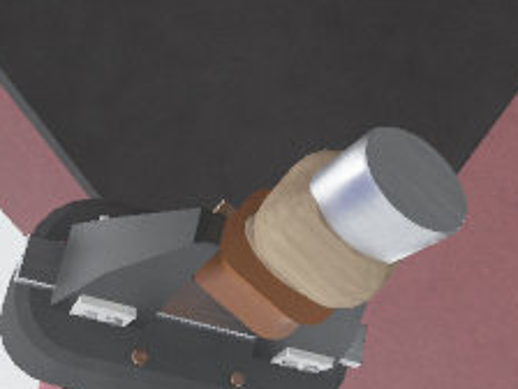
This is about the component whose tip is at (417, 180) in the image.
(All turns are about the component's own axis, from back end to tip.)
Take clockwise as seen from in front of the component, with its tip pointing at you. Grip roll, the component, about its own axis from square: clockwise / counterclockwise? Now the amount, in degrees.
26 degrees clockwise
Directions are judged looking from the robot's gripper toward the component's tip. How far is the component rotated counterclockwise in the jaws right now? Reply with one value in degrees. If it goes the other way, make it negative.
26
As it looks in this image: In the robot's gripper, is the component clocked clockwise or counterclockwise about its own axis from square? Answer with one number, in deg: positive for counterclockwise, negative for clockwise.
-26
